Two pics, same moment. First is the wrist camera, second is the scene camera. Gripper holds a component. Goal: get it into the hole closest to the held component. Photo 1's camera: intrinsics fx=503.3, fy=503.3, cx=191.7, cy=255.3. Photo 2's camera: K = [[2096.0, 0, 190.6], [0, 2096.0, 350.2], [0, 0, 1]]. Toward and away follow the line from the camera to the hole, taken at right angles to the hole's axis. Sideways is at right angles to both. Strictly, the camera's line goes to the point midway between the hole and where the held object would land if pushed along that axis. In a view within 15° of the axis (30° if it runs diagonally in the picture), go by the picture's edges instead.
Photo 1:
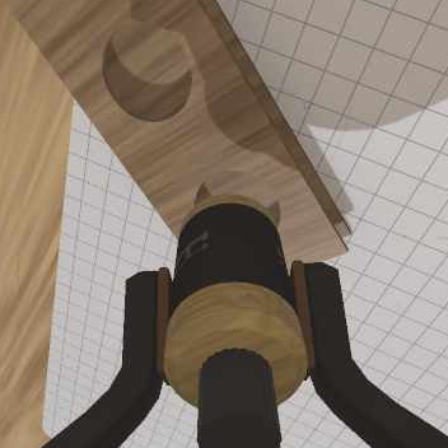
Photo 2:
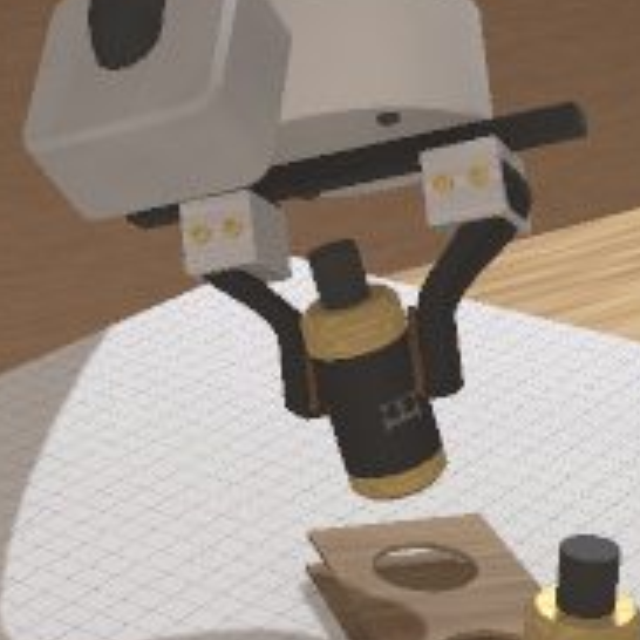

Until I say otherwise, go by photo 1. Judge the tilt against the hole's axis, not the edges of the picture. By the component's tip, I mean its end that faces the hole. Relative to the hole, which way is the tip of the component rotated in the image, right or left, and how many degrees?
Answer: Left, 14 degrees
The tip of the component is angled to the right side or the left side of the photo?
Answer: It is angled to the left side.
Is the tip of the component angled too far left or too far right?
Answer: Too far left
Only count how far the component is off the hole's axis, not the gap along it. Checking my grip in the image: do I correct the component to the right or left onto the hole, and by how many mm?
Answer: Left, 1 mm
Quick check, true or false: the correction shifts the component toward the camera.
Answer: False
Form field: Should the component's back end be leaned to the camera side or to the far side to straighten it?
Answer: The back end should be leaned 11° to the far side.
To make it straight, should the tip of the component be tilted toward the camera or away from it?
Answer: The tip should be tilted 11° toward the camera.
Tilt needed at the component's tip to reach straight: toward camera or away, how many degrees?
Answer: Toward, 11°
